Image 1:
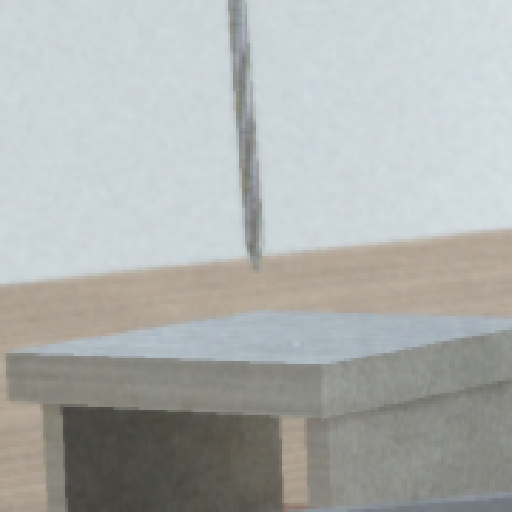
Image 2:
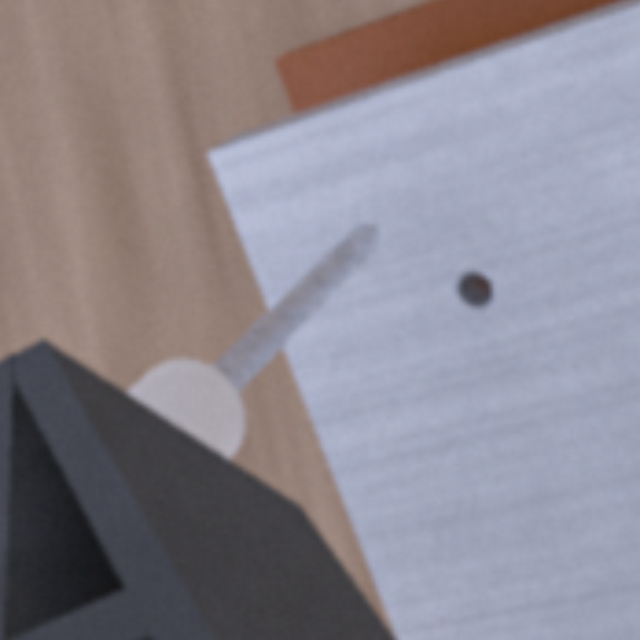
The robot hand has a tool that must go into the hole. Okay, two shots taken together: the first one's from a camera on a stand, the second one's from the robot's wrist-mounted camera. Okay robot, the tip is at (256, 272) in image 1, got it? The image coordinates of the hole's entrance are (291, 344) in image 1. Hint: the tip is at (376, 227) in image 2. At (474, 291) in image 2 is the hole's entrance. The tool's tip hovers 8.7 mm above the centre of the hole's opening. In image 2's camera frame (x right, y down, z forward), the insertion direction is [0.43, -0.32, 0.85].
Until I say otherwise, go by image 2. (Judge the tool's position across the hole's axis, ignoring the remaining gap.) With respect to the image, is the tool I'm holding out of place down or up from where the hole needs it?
up

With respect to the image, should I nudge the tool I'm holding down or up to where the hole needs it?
down

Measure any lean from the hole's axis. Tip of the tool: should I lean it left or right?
Right.

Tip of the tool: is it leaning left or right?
Left.

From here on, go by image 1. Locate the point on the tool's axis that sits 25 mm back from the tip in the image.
(239, 37)

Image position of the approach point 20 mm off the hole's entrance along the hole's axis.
(284, 162)

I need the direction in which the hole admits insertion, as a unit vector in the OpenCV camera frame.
[0.05, 0.98, 0.17]

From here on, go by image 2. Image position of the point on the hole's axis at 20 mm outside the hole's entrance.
(393, 386)

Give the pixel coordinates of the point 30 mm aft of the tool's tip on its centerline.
(233, 370)

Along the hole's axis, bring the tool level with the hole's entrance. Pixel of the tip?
(412, 193)

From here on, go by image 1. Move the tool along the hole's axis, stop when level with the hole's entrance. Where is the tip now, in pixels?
(259, 352)
